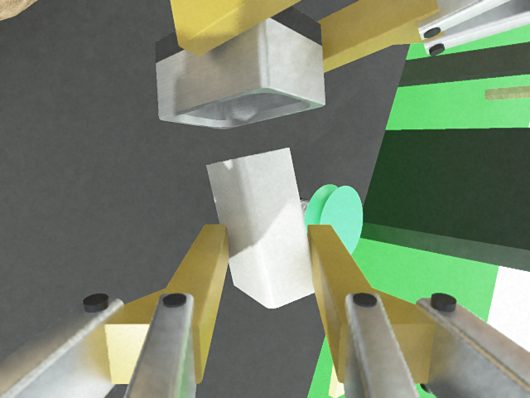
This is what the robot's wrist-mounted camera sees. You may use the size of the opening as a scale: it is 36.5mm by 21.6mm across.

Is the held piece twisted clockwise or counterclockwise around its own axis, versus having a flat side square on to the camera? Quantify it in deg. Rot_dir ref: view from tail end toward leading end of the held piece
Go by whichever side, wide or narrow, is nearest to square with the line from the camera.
22° clockwise
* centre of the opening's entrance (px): (240, 112)
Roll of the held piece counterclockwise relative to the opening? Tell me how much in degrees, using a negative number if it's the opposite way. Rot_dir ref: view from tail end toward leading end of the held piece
26
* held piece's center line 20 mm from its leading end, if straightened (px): (248, 221)
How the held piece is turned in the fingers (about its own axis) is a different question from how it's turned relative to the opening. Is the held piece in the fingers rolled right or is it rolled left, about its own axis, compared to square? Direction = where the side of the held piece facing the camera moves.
right
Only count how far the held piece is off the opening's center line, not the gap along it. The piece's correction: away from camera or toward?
Toward the camera.
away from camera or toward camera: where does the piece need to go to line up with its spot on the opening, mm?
toward camera, 3 mm
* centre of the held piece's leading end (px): (244, 156)
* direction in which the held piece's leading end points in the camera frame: [-0.21, -0.97, -0.12]
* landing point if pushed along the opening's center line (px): (241, 115)
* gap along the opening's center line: 13 mm
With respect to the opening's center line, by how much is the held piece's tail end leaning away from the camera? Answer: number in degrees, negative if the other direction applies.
7
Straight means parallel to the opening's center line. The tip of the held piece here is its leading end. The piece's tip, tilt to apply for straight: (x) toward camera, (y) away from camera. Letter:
y
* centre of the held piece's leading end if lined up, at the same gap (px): (242, 155)
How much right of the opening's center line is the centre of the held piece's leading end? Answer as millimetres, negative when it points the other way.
0
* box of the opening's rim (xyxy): [180, 95, 303, 125]
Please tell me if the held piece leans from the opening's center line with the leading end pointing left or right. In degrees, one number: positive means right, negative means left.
-9
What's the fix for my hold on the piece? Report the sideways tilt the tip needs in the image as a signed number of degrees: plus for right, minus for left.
9°
